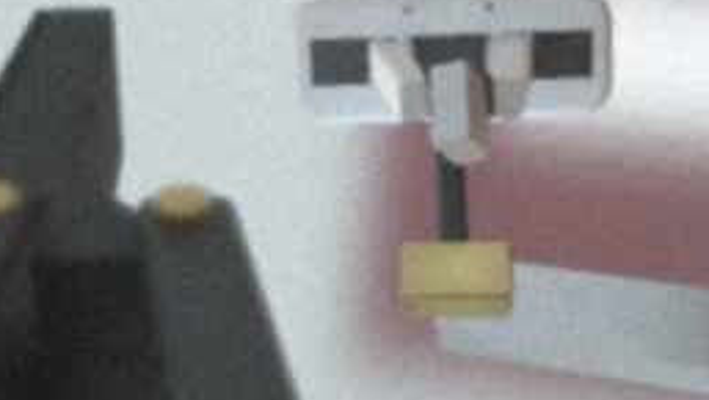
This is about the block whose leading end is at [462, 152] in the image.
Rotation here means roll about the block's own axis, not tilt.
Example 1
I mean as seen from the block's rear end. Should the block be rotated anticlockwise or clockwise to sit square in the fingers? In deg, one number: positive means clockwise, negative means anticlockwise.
-24
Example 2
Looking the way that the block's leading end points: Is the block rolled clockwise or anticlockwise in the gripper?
clockwise
